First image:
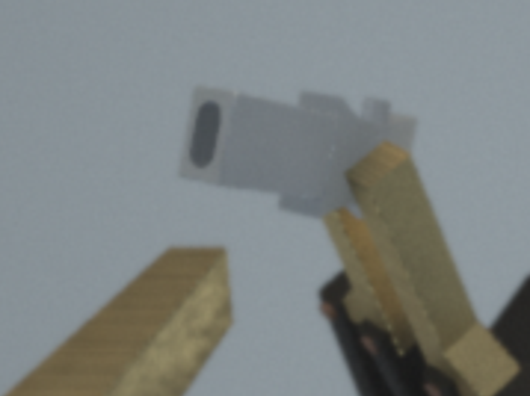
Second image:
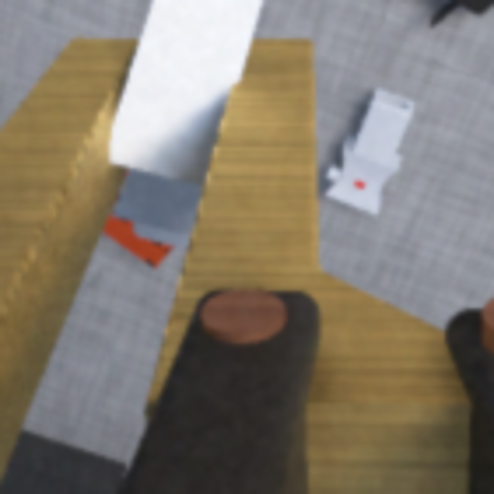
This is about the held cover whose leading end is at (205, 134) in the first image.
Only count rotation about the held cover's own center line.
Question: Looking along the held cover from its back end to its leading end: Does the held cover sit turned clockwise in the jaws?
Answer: Yes
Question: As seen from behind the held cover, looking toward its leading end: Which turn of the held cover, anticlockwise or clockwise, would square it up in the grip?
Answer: Anticlockwise
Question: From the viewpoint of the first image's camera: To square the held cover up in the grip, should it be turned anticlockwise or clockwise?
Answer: Clockwise
